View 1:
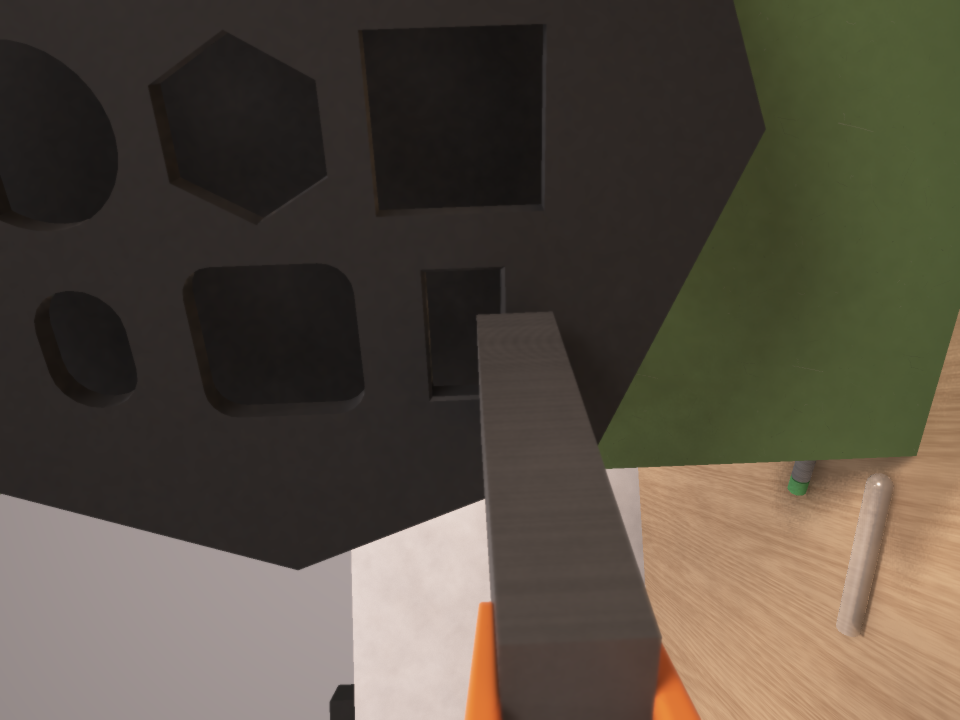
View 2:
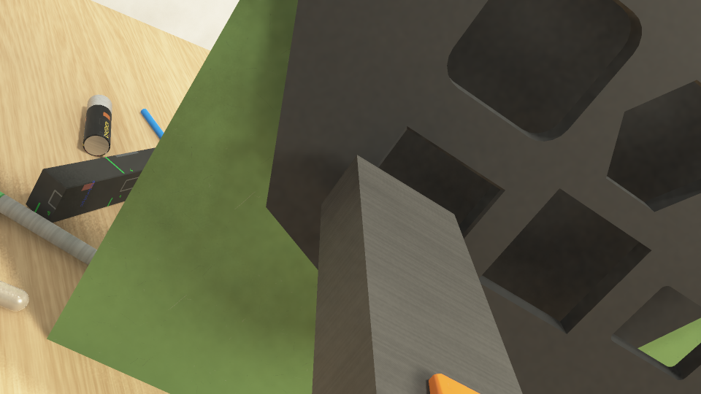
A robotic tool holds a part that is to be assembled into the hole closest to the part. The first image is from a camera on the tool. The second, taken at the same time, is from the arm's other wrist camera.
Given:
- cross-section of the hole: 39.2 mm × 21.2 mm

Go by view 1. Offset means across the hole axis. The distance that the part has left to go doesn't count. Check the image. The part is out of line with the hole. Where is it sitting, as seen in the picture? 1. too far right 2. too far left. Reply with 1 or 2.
1
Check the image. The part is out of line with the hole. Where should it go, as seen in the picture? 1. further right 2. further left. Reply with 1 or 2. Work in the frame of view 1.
2
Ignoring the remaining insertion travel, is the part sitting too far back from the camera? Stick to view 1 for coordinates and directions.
Yes.
